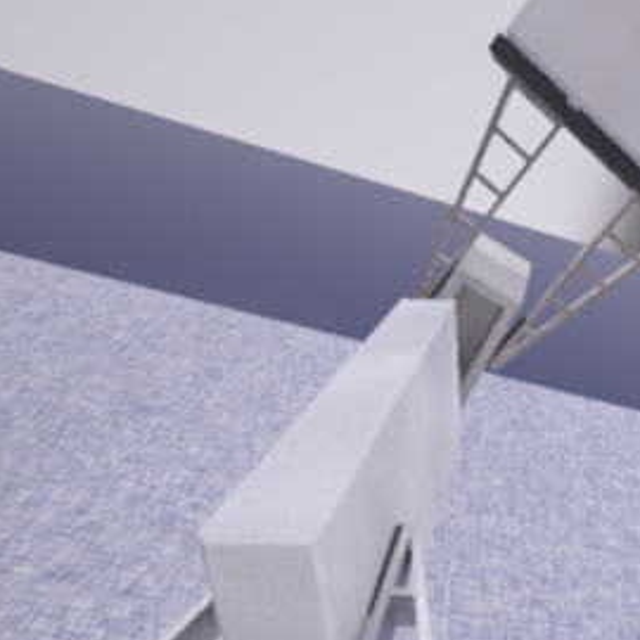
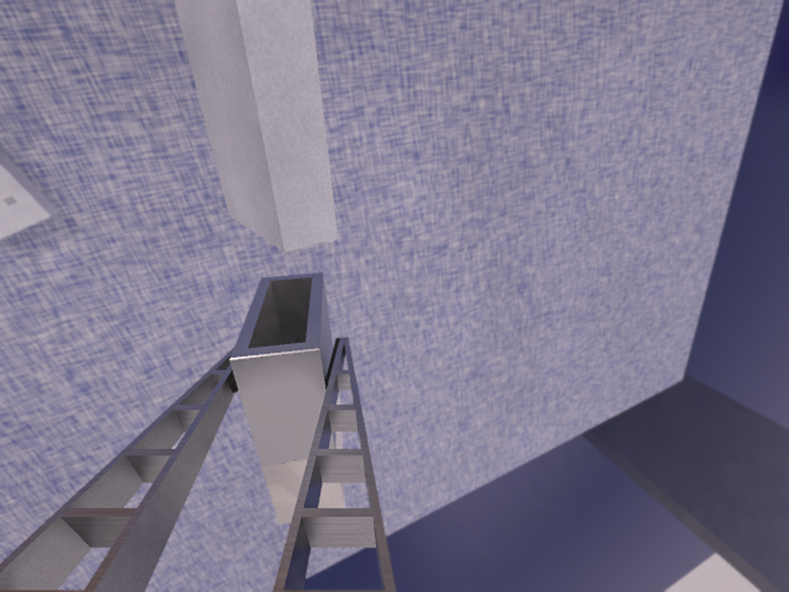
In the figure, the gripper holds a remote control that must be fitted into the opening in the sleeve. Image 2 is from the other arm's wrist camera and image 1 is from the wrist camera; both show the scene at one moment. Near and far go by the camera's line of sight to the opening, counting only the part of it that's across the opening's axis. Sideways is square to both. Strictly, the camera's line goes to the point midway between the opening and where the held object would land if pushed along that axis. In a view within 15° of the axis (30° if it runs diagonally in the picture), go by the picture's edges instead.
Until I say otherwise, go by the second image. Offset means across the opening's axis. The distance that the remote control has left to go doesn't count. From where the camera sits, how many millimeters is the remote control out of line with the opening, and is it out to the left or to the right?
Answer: 2.5 mm, to the right
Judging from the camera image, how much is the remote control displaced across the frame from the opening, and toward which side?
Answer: 2.5 mm toward the right
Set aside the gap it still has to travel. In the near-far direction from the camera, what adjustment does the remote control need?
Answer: Move it farther from the camera.
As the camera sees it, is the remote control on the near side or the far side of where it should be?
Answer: the near side
